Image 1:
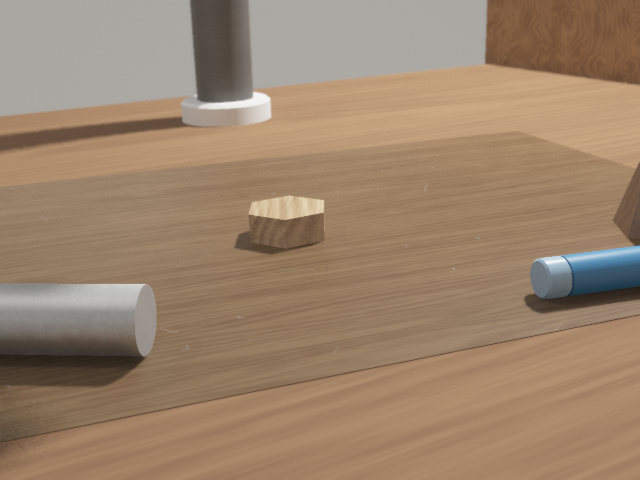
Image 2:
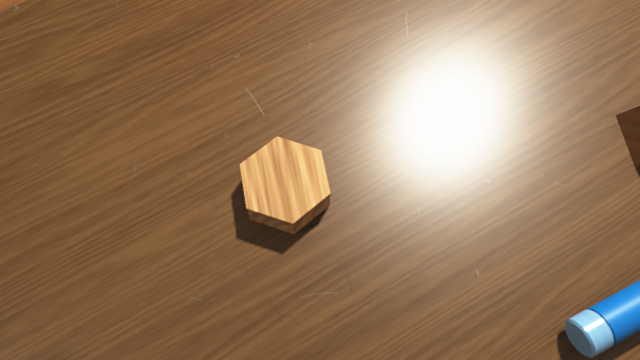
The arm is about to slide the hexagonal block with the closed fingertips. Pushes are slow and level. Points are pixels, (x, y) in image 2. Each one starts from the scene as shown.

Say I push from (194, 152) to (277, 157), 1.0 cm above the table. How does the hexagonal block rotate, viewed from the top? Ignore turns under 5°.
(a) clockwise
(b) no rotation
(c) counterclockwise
a

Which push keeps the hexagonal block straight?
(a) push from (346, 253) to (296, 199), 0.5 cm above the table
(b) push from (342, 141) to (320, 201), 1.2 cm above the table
(a)

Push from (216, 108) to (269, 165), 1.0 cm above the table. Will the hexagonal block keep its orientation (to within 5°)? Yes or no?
Yes

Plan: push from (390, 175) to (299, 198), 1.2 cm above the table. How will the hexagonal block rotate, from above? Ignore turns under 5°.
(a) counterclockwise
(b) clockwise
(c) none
b

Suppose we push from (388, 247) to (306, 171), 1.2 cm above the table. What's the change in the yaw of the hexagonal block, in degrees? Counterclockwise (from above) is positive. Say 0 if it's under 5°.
37

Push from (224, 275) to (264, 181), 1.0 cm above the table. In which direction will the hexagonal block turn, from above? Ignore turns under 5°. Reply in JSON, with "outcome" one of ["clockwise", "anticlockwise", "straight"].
{"outcome": "clockwise"}
